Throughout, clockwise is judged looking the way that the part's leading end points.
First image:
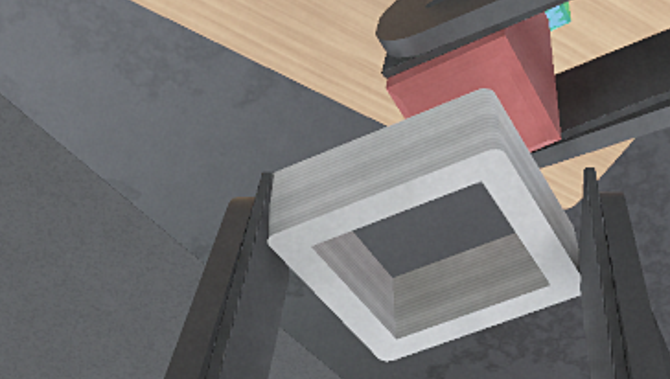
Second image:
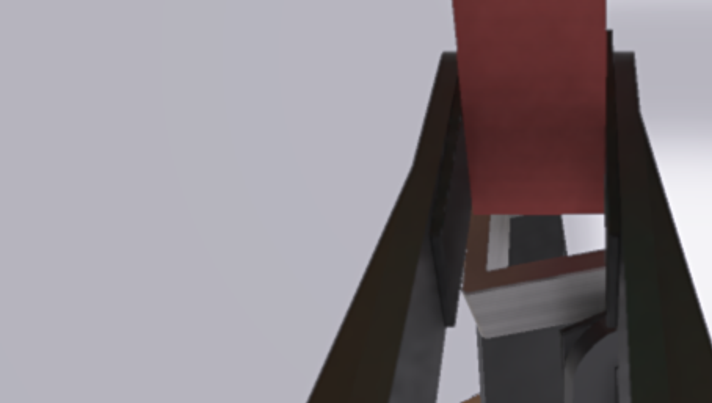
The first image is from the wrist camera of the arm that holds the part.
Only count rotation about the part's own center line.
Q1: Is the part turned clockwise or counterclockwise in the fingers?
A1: Counterclockwise
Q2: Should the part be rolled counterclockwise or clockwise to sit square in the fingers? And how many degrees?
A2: Clockwise, 23°
